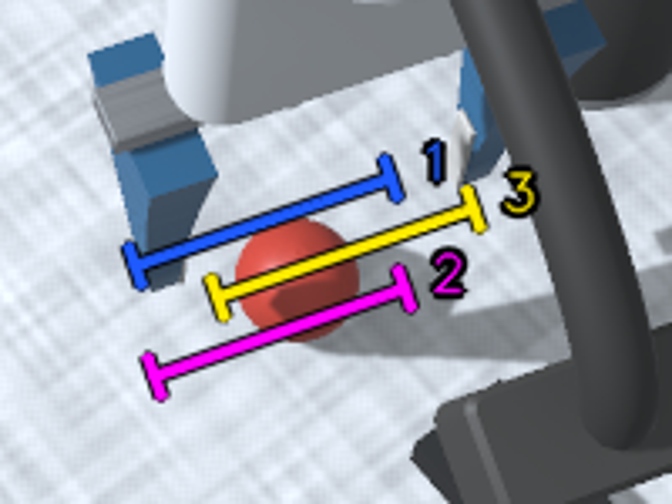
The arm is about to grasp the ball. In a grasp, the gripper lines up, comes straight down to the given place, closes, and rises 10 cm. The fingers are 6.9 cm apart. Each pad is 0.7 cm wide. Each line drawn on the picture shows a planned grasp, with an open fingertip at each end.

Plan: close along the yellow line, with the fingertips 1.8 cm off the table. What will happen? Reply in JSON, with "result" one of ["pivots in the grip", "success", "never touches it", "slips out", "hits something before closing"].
{"result": "success"}
